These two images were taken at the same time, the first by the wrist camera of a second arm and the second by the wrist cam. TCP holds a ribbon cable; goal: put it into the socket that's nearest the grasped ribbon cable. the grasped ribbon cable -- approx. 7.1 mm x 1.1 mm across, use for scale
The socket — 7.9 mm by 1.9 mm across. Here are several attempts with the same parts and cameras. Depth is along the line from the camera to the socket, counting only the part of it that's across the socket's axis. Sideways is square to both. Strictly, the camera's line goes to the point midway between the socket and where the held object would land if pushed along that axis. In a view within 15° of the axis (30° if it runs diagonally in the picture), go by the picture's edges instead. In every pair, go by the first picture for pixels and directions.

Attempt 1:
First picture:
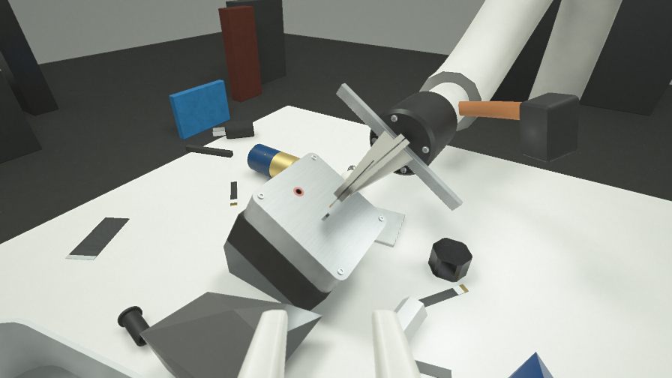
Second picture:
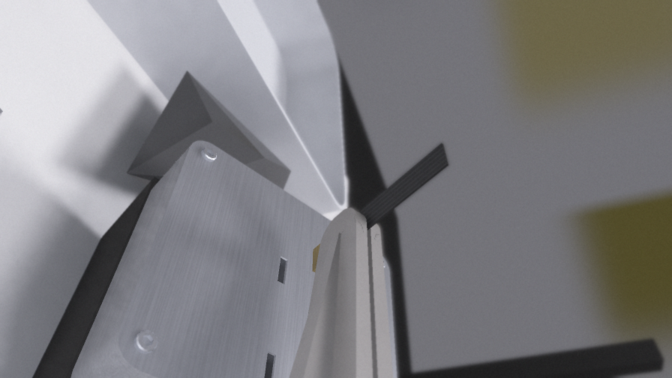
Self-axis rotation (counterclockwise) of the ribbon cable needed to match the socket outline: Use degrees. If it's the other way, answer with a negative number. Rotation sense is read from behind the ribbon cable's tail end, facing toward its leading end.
-2
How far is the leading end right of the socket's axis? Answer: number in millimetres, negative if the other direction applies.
-2
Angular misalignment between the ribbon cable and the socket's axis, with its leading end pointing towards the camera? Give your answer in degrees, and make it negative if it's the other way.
0
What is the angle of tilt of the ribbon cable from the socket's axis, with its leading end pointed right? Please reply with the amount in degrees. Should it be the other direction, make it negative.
-3
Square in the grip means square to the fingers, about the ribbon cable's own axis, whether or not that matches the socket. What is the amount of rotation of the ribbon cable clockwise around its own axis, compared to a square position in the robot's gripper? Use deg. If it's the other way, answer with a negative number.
-5

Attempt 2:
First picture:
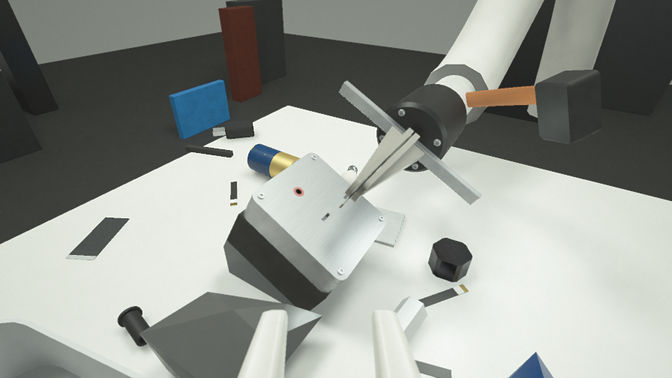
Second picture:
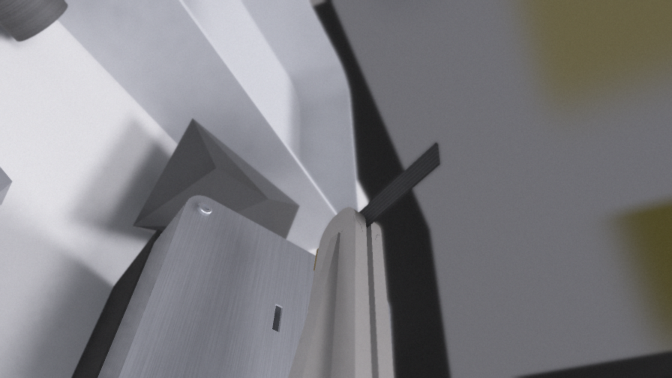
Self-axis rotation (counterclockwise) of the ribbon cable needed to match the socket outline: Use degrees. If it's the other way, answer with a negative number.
1
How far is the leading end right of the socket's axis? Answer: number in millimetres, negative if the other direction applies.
3
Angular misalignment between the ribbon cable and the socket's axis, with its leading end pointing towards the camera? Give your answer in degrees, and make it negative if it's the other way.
3
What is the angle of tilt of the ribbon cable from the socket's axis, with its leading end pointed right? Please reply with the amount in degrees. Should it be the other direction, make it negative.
-2
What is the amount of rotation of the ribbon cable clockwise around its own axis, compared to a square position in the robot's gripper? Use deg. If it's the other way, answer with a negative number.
0
